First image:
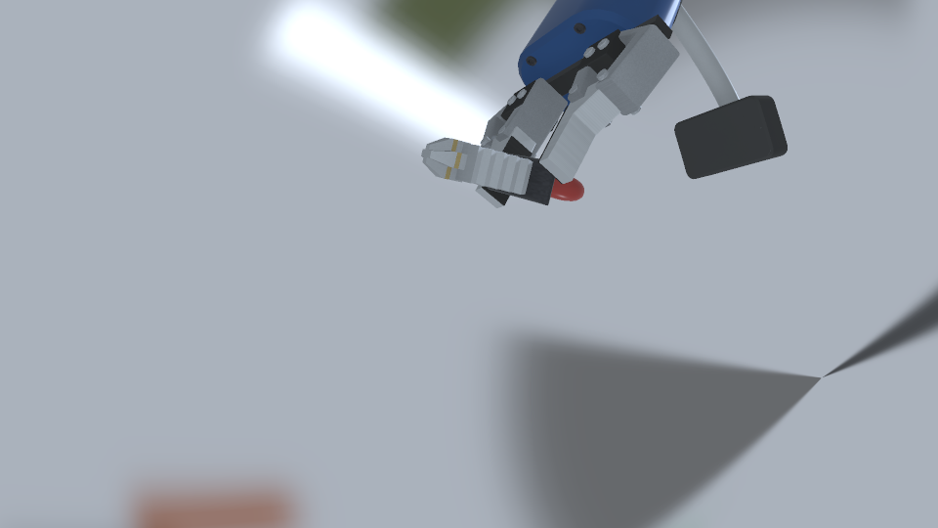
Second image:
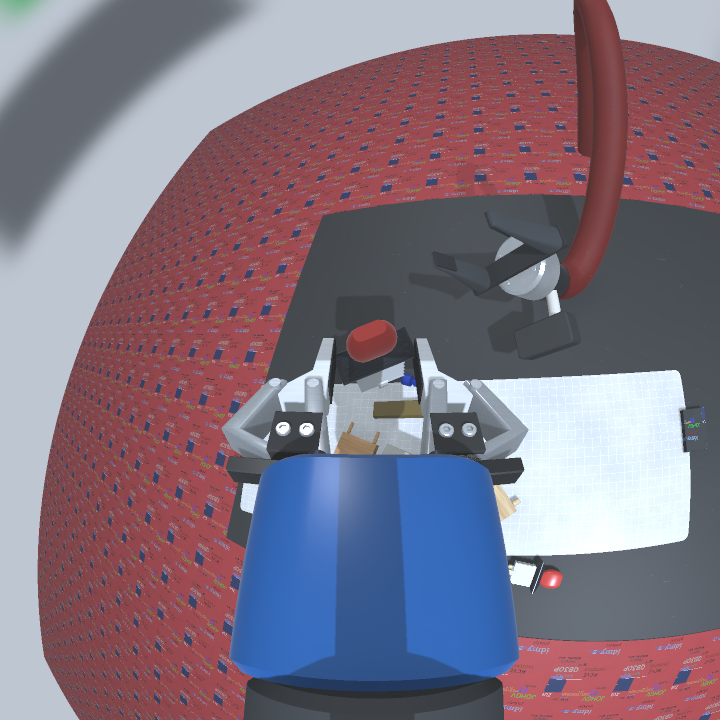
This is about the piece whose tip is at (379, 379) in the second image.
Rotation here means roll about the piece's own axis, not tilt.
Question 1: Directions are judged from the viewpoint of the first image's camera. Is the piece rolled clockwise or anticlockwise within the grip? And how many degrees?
22° clockwise

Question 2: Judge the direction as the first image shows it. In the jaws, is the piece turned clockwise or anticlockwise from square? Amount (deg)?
22° clockwise

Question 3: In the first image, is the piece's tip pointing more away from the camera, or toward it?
Toward

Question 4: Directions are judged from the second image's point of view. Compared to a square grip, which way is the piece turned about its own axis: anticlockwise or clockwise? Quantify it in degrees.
22° anticlockwise
